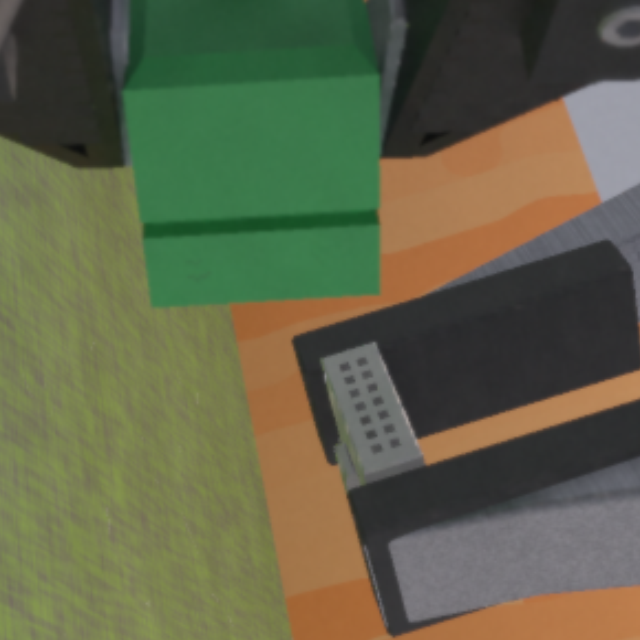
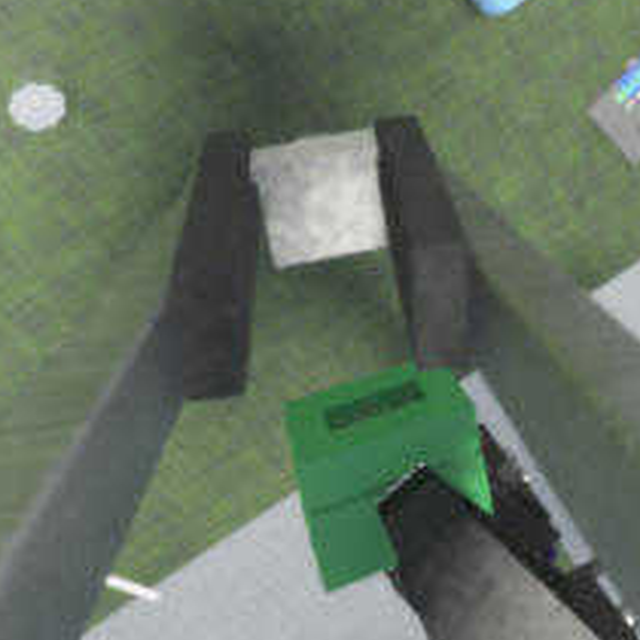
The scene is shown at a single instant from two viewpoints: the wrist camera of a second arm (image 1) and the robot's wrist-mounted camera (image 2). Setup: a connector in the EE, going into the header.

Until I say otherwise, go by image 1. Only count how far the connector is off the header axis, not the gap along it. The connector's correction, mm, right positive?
-10 mm
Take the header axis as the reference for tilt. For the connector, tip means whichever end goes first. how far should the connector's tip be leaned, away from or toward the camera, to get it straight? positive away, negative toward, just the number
+2°
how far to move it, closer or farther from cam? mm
closer, 4 mm
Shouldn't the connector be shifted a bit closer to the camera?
Yes
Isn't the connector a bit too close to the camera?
No
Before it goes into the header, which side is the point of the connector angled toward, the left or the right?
It's angled toward the left.
